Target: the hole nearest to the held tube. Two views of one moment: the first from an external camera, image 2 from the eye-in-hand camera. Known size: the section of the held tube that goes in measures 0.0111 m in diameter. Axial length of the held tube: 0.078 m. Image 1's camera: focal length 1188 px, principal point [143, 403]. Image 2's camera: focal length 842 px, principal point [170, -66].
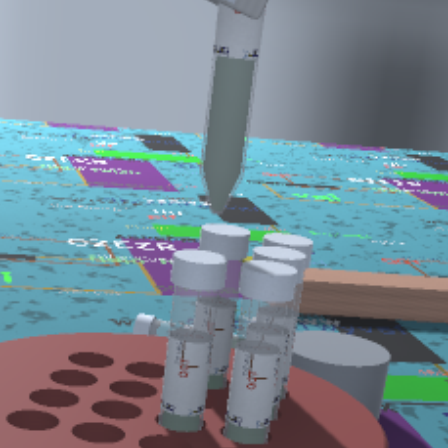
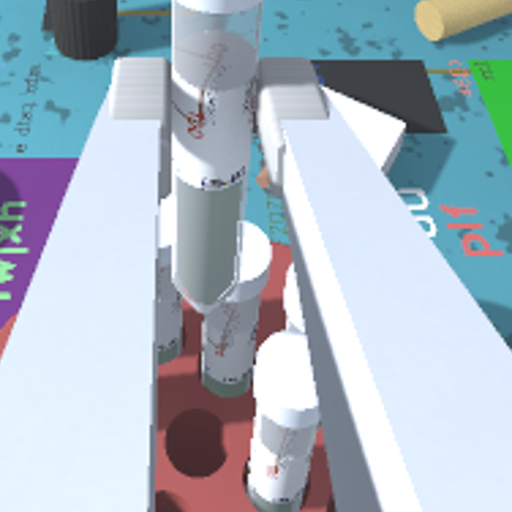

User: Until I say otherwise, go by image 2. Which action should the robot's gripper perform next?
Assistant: It's lined up and straight, so push it straight in.
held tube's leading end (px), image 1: [216, 213]
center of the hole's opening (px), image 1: [194, 400]
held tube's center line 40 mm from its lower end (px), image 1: [236, 49]
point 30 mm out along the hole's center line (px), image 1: [207, 292]
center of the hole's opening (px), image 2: [197, 442]
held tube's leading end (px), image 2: [204, 306]
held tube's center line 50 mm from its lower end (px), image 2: [212, 100]
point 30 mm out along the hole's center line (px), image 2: [200, 367]
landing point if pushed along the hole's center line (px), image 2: [198, 444]
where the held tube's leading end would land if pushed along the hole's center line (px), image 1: [193, 400]
